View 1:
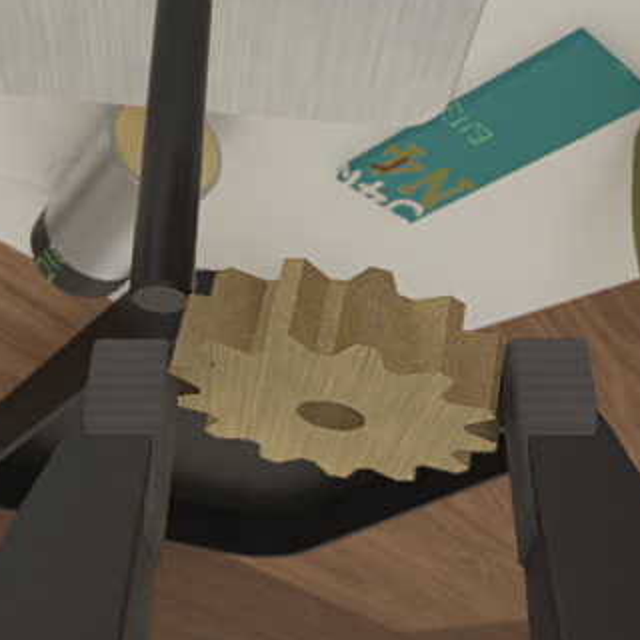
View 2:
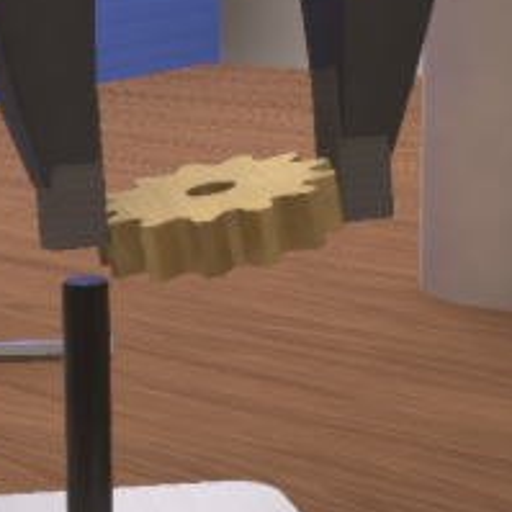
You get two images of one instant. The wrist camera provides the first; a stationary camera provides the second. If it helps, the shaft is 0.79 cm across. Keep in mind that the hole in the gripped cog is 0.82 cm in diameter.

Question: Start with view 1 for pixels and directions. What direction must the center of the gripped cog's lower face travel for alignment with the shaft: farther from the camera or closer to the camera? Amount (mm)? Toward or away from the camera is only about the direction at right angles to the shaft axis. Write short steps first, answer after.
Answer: View 1: leading end at (344, 346), shaft at (160, 299)
View 2: leading end at (219, 242), shaft at (85, 280)
Let g be the gap along the axis, d the offset away from view 1's camera, and s the offset to the right in view 1
s ≈ 22.2 mm
In view 1 it looks 3.7 mm out along the axis: 0.88 g + 0.48 d - 0.05 s = 3.7
In view 2 it looks 5.7 mm out along the axis: 0.97 g - 0.23 d + 0.06 s = 5.7
Solving: g = 4.8 mm, d = 1.2 mm
=> 1.2 mm closer

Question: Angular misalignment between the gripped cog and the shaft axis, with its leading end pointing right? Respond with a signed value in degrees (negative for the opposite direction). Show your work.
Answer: Leading end at (344, 346)
10 mm back along its center line: (329, 421)
If it were straight, that would be at (344, 423)
The difference has a component of 14.7 px left
At about 8.57 px/mm, that's 14.7 / 8.57 = 1.7 mm
Its tail end leans asin(1.7 / 10) = 10° that way, so its leading end points right
=> 10
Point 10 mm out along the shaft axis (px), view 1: (154, 375)
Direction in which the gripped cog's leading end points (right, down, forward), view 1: [0.18, -0.88, 0.43]
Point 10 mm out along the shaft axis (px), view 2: (84, 221)
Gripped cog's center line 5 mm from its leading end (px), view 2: (214, 213)
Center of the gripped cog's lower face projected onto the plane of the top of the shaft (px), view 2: (219, 270)
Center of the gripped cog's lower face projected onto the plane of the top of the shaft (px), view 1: (344, 310)

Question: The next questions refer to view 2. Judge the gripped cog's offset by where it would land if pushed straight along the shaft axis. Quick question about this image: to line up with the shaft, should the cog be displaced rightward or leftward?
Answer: It should be displaced leftward.

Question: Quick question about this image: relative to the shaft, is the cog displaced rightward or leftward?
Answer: It's displaced rightward.

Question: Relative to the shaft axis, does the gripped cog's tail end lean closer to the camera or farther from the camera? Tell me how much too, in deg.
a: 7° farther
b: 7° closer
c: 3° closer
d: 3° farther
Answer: c

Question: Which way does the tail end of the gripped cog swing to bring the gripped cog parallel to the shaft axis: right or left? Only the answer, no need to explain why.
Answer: Right

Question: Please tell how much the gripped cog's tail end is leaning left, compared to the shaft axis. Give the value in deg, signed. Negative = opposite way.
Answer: 9
